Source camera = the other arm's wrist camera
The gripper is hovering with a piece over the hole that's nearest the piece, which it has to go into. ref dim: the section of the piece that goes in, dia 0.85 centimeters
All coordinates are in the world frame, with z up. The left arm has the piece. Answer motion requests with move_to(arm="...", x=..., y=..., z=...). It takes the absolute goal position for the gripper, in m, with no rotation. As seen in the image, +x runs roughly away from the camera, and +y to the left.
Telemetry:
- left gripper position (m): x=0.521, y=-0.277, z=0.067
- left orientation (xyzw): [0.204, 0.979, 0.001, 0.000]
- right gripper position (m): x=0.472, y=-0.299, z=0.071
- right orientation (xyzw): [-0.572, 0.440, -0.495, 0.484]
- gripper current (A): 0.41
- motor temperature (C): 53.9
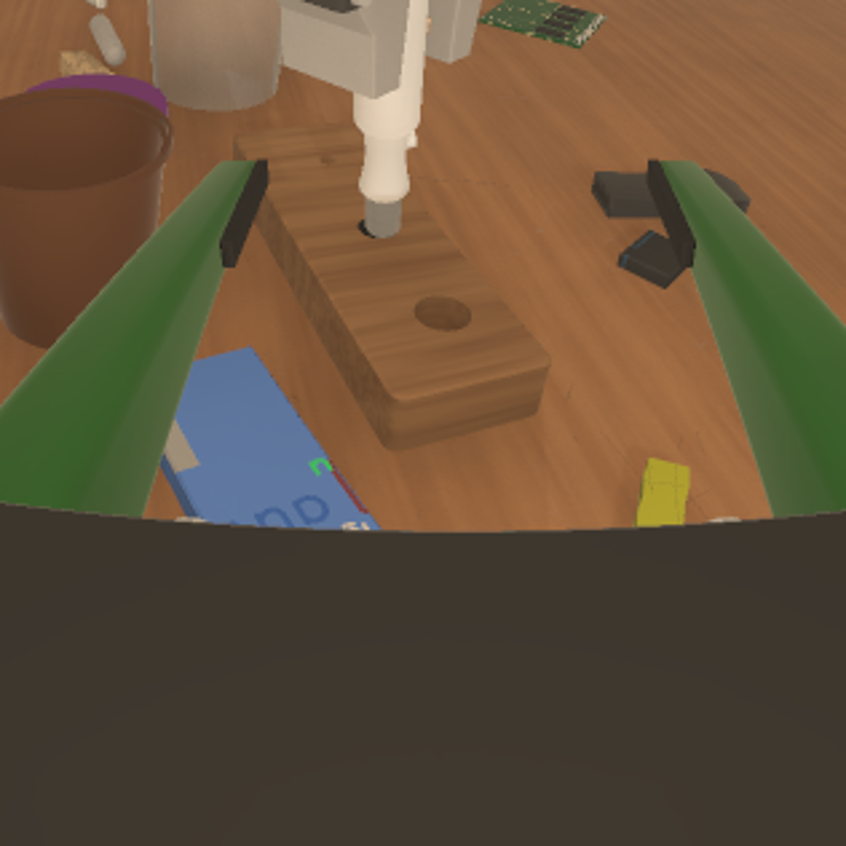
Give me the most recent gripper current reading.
0.41 A
